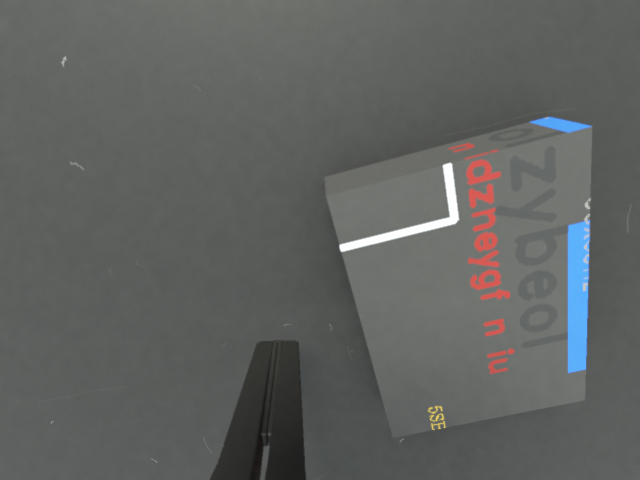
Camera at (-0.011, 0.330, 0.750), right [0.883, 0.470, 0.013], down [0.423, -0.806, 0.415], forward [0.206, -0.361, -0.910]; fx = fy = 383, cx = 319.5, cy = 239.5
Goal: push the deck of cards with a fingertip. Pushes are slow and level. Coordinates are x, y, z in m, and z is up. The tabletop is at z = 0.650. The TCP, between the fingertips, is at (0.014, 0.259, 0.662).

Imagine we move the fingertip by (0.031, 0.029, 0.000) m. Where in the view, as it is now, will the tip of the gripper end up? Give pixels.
(423, 312)

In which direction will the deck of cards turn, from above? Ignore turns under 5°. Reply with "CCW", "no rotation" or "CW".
no rotation

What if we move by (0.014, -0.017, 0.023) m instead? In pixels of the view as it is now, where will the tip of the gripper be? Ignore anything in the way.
(291, 469)
